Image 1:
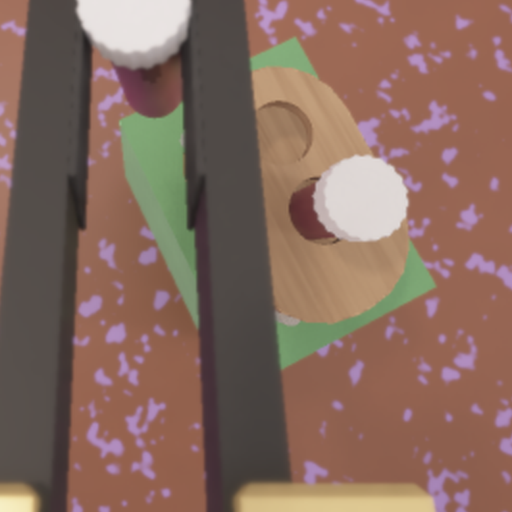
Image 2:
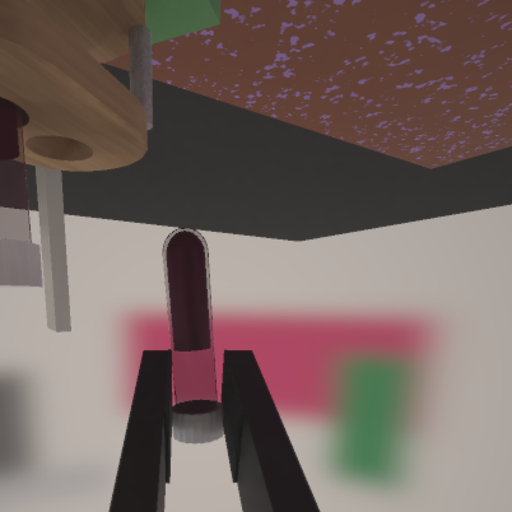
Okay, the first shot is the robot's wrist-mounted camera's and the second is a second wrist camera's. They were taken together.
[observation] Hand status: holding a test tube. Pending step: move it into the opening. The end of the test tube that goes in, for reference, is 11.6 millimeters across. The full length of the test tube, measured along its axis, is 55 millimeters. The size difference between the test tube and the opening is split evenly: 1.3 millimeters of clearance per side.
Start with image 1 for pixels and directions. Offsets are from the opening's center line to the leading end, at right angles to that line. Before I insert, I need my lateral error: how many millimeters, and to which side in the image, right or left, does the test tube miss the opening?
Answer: 27.8 mm, left

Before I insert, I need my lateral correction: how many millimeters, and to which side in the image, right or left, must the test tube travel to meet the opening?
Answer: 27.8 mm, right

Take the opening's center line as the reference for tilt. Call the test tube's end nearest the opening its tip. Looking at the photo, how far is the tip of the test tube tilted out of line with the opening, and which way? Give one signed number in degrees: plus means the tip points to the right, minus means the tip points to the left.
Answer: 5°

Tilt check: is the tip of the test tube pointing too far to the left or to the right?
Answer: right

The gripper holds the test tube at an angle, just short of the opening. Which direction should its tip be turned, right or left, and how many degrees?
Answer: Left, 5 degrees

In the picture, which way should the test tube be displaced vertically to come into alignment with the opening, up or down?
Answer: Down

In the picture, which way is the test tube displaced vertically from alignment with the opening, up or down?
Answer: Up
